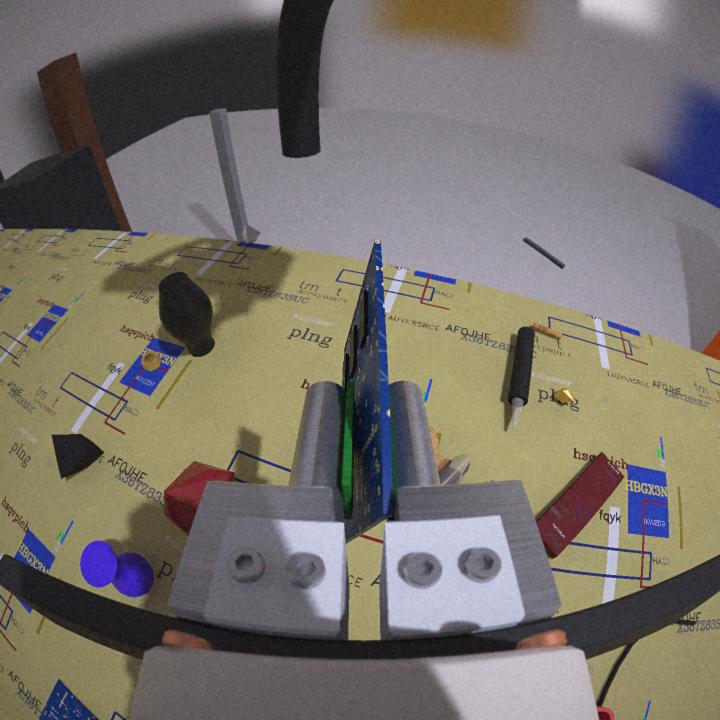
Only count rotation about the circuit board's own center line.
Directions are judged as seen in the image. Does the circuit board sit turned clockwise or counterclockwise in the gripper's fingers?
clockwise
